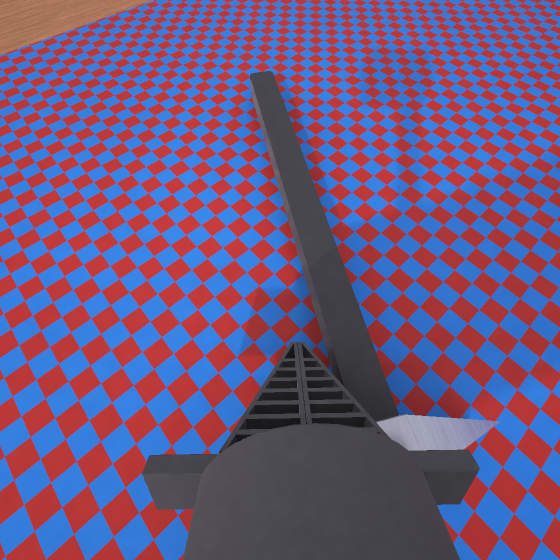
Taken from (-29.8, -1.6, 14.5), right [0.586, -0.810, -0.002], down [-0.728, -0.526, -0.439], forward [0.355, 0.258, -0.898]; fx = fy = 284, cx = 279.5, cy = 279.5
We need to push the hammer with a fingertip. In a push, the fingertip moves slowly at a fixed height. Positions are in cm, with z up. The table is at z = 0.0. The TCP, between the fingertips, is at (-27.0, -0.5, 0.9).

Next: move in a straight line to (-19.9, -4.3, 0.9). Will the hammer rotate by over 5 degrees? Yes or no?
Yes

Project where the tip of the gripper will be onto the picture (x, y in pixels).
(431, 283)

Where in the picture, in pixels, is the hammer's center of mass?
(358, 389)

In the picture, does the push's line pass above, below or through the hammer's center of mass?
Above it
